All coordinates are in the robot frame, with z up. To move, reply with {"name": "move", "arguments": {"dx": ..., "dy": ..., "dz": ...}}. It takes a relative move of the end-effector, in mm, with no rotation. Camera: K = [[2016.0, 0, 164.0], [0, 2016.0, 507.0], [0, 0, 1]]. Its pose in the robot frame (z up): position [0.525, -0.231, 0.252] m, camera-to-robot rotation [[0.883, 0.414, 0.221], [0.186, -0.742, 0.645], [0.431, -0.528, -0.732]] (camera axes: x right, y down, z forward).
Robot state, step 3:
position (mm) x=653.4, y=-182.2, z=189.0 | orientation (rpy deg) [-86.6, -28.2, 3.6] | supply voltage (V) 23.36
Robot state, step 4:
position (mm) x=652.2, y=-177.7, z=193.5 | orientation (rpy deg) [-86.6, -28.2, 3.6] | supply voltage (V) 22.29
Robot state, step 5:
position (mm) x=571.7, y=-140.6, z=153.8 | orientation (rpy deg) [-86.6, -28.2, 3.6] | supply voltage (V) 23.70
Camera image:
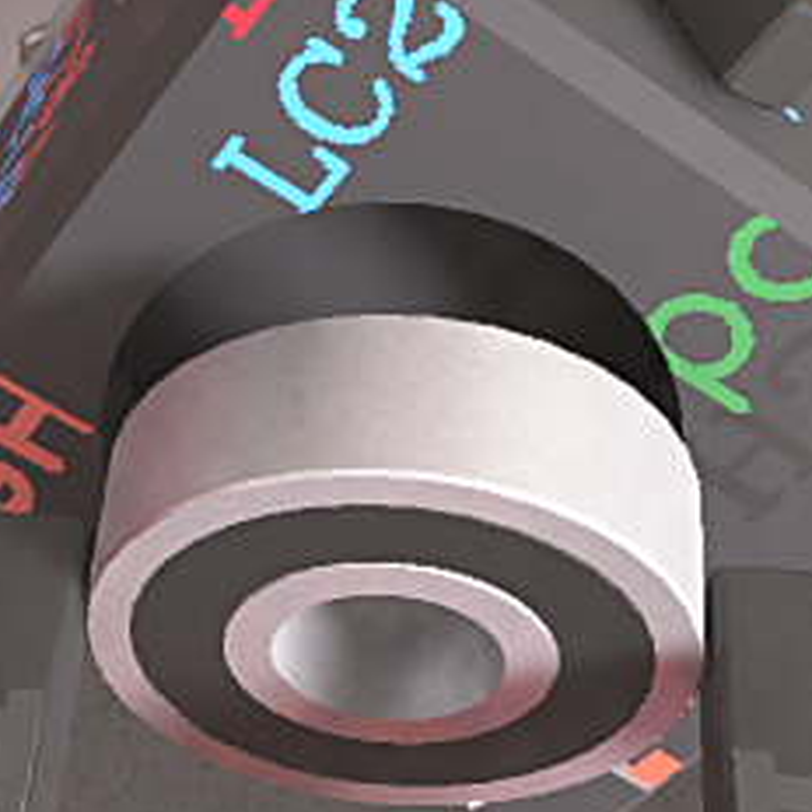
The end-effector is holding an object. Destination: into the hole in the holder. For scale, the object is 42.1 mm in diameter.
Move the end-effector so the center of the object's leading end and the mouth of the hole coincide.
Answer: {"name": "move", "arguments": {"dx": -1.3, "dy": 5.8, "dz": -0.8}}
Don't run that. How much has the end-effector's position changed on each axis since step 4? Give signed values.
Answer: x=-80.5, y=37.1, z=-39.7
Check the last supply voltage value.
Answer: 23.70 V
